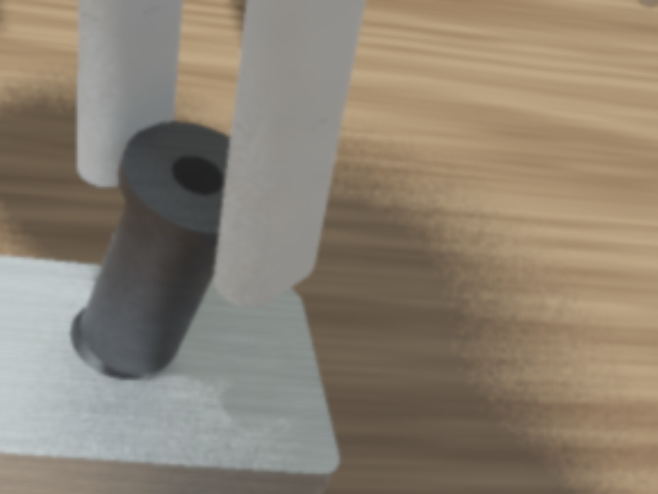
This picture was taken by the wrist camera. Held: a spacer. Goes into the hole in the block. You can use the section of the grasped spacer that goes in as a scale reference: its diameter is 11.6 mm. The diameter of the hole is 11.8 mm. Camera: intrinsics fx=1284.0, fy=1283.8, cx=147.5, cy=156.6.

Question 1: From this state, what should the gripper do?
Tilt the spacer's top 2 degrees to the left, pivoting on its lower end. Shift the spacer 1 mm to the left. Then push it straight in.
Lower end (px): [130, 332]
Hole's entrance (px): [120, 339]
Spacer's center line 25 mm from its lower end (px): [195, 180]
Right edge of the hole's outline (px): [169, 356]
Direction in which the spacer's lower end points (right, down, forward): [-0.27, 0.70, 0.66]
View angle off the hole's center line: 43 degrees
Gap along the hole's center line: 1 mm
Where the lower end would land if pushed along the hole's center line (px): [127, 340]
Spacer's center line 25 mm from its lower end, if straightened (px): [187, 172]
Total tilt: 3 degrees
